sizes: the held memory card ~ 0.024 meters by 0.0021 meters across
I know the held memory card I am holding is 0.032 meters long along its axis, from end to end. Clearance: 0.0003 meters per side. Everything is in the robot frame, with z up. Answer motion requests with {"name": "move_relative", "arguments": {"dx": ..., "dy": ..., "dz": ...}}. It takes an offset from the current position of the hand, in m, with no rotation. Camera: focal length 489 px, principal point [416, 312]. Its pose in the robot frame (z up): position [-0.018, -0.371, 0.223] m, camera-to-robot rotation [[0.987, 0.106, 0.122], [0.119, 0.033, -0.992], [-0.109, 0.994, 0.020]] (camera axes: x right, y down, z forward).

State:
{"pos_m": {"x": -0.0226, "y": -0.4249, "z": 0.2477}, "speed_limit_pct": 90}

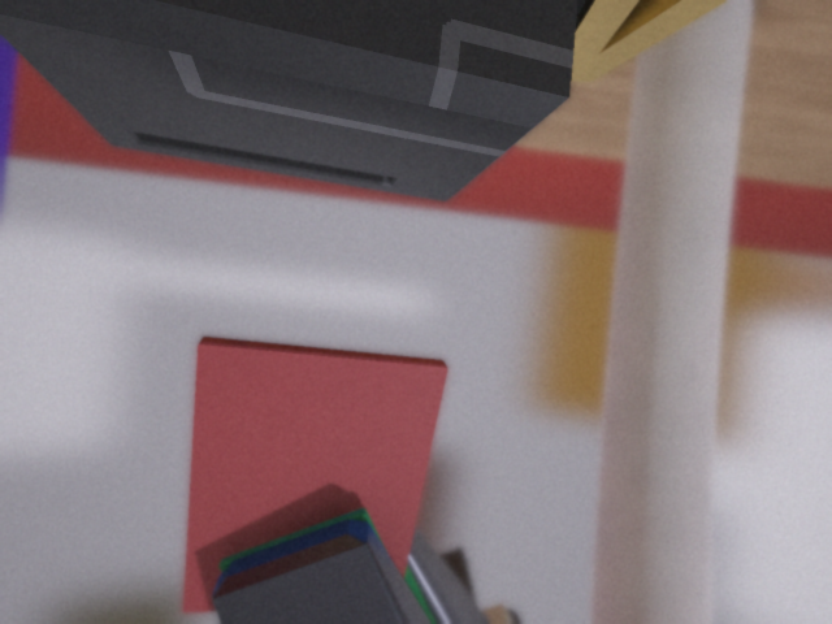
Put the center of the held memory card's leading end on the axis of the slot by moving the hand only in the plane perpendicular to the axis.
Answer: {"name": "move_relative", "arguments": {"dx": -0.0078, "dy": -0.0005, "dz": 0.0001}}

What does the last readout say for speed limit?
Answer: 90%
